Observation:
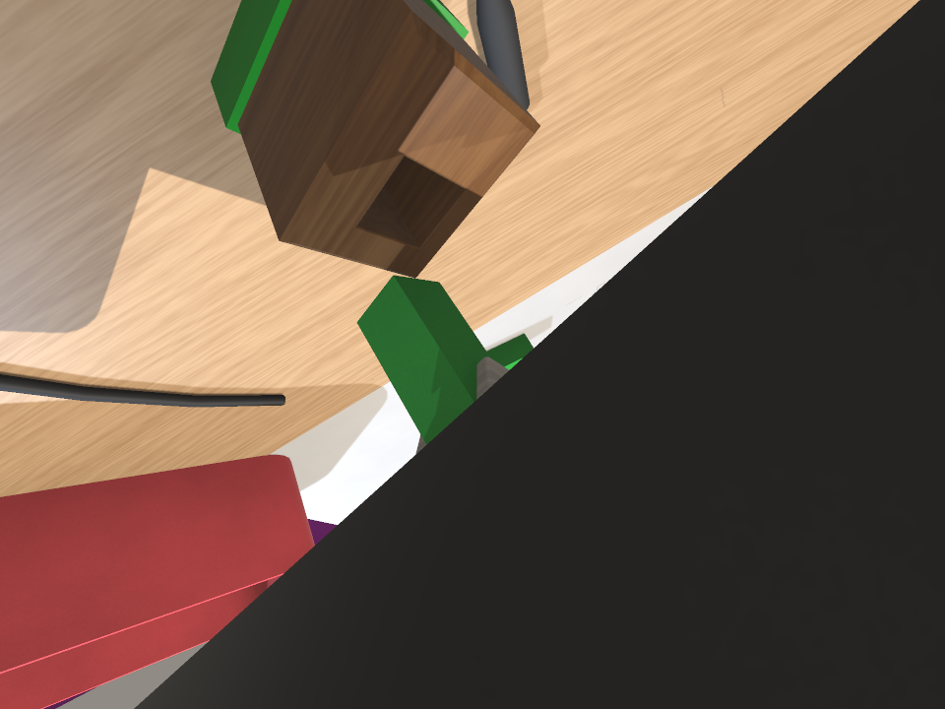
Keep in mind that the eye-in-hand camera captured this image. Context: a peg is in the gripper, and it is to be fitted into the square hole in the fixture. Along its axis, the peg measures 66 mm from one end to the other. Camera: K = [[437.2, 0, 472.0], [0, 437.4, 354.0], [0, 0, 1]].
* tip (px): (399, 301)
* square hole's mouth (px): (413, 208)
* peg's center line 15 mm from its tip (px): (433, 355)
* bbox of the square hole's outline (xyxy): [357, 156, 466, 248]
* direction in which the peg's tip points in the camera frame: [-0.52, -0.78, 0.33]
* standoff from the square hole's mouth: 2 mm
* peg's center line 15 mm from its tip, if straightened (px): (425, 356)
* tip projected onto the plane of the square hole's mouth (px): (395, 294)
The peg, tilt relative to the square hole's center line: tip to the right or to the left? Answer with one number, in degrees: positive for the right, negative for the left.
-5
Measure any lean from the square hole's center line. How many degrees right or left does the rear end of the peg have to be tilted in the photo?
5° left.
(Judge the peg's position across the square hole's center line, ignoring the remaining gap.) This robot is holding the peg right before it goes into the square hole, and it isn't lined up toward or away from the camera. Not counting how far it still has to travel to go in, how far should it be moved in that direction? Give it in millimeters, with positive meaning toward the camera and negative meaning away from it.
+20 mm
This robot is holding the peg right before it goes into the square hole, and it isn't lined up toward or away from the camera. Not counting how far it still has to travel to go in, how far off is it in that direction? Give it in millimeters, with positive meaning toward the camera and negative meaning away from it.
-20 mm
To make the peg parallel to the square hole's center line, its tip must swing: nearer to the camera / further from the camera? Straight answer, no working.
further
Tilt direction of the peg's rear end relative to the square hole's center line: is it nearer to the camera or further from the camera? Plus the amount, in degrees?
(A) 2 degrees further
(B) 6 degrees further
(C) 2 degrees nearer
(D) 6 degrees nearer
B
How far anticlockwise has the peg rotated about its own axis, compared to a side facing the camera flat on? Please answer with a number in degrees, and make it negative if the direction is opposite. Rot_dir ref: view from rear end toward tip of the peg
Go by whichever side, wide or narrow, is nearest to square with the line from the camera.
35
